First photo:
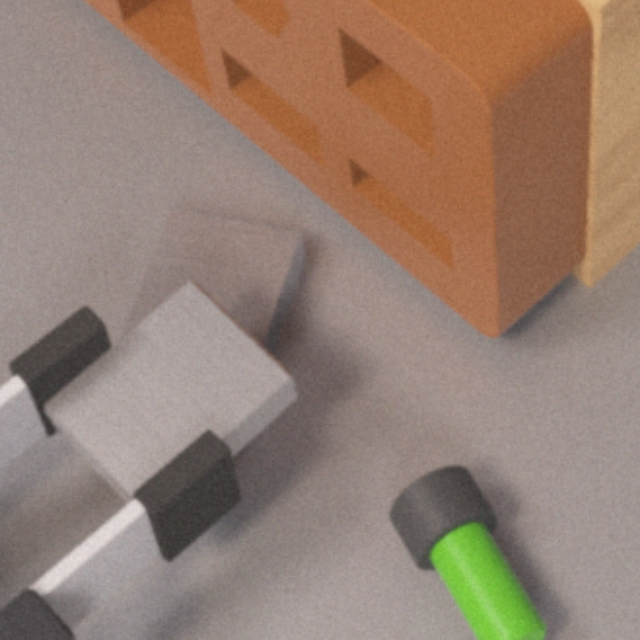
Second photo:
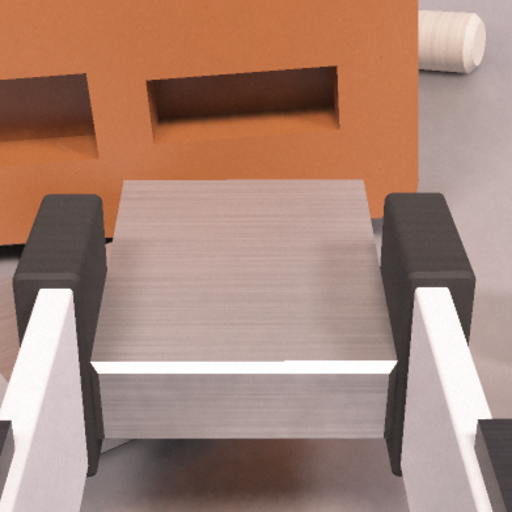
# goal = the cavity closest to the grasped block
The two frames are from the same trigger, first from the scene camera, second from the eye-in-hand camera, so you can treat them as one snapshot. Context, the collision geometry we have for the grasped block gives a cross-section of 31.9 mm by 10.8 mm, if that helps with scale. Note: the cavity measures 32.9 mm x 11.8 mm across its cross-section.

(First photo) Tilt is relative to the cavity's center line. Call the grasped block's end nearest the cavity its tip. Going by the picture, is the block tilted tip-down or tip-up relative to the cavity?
tip-up

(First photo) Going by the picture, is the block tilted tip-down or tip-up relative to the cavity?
tip-up

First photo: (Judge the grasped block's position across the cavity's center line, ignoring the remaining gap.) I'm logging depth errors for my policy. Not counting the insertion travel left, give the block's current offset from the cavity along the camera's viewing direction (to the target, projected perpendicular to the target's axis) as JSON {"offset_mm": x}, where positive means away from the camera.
{"offset_mm": -1}

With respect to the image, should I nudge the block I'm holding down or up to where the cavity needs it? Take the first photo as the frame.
down

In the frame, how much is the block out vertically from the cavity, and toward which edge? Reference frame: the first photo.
1 mm, toward the top edge

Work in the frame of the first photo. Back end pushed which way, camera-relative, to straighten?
Toward the camera.

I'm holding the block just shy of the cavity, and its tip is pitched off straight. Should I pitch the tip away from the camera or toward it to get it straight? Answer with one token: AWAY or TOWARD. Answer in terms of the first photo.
AWAY

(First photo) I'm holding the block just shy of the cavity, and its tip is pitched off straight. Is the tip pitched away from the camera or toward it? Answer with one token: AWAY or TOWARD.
TOWARD
